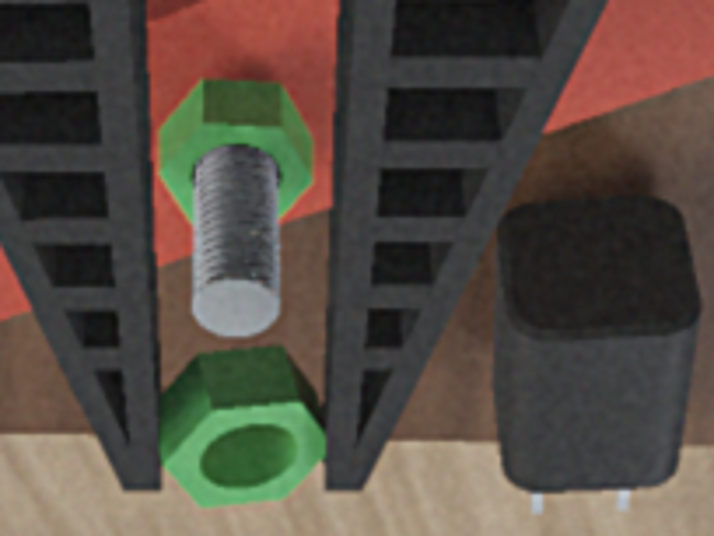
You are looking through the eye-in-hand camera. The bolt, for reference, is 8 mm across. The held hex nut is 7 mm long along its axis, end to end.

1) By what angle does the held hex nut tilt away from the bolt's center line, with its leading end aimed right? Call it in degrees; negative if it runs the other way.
-12
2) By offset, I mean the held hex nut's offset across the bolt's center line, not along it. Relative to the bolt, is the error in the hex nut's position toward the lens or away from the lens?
Away from the lens
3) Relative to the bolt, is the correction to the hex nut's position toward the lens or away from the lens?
Toward the lens
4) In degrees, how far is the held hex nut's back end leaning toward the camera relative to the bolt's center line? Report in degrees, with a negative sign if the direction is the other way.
-1
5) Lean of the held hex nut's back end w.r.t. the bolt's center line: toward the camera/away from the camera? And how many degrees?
1° away
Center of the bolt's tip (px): (236, 308)
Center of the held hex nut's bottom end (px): (232, 396)
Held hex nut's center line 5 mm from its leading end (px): (244, 440)
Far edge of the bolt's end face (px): (235, 338)
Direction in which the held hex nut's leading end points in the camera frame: [-0.18, -0.77, 0.62]
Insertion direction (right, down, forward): [0.03, -0.77, 0.63]
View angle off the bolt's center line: 46°
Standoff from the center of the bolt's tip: 9.8 mm
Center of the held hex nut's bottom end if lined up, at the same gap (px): (235, 390)
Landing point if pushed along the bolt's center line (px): (233, 315)
